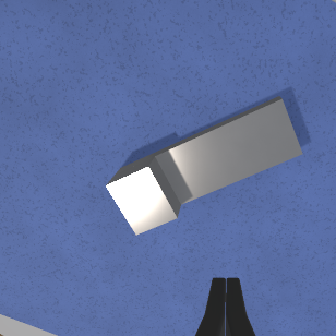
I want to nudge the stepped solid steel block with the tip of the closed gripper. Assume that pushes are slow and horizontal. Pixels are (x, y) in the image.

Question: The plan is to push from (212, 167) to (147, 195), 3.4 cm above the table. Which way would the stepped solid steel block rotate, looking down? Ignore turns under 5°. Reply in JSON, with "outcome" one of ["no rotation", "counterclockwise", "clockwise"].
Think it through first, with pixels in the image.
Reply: In the image, it goes mostly left.
The center of mass is at (190, 171). Projected to the push's height, it's at (188, 178).
The push's line passes through the center of mass.
Pushing left, through the center of mass, slides it with almost no turn.
Answer: {"outcome": "no rotation"}
